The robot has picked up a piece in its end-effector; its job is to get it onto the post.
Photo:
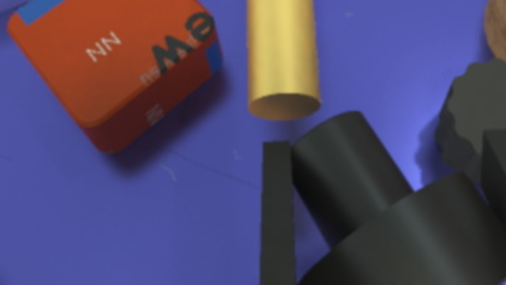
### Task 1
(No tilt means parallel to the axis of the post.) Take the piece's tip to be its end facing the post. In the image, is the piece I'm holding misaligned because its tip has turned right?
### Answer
No
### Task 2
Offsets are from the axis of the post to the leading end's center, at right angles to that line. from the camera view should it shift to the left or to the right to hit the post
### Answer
to the left
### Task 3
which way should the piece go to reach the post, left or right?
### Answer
left
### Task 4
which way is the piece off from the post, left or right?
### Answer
right
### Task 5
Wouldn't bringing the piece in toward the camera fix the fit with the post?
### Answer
Yes
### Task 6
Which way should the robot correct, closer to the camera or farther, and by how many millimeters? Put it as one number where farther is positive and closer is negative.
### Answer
-5.9 mm
